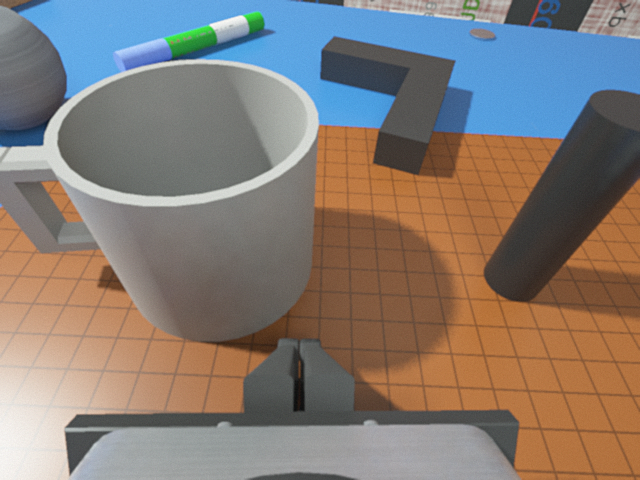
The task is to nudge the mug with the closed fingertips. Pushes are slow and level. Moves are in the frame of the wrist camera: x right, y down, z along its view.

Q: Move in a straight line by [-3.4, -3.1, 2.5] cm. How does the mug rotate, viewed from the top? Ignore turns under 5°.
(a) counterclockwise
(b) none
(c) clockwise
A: b

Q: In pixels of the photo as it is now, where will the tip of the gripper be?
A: [224, 273]

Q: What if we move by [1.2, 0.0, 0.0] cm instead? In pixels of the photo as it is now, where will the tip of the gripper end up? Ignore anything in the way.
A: [332, 363]

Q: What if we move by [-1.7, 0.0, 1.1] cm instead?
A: [258, 354]
